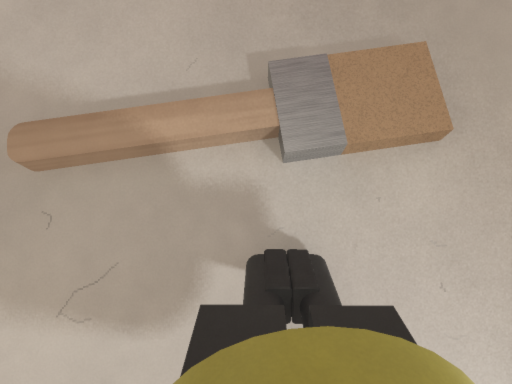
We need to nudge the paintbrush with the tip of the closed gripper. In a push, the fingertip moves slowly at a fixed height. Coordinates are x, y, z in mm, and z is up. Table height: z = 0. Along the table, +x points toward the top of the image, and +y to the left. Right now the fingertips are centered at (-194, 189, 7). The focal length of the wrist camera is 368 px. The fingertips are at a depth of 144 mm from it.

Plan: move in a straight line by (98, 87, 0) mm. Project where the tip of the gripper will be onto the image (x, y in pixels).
(93, 48)

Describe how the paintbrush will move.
It slides, and turns clockwise by about 30° (seen from above).
